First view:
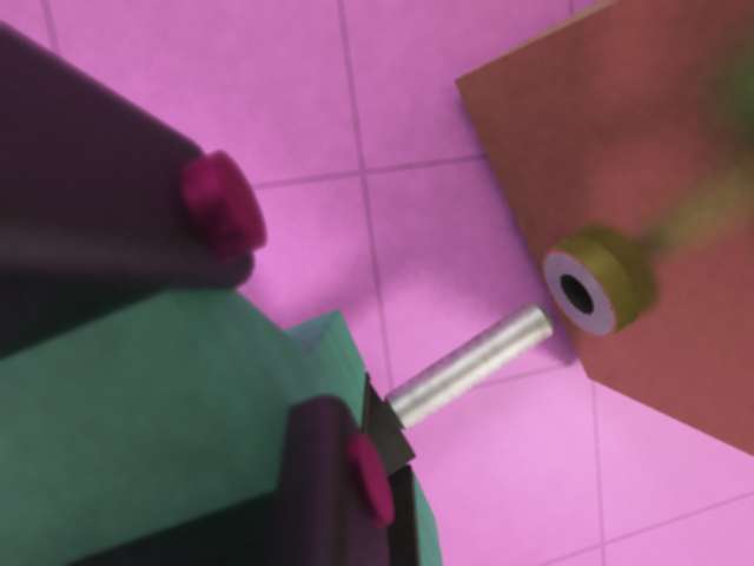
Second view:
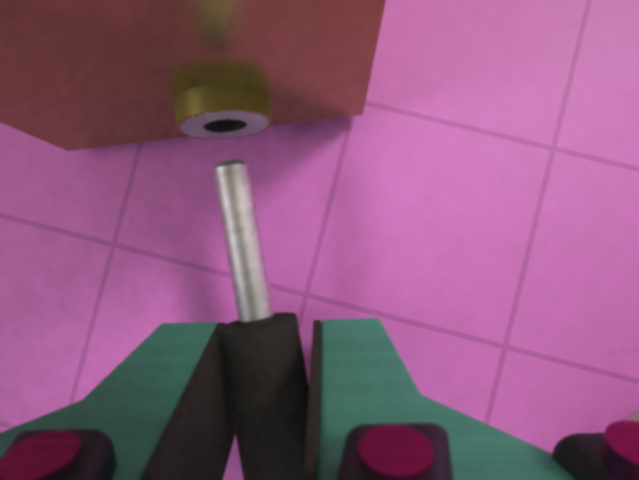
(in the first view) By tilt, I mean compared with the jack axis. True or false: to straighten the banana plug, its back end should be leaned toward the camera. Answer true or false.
true

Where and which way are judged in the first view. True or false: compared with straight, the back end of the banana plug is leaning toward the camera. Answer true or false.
false
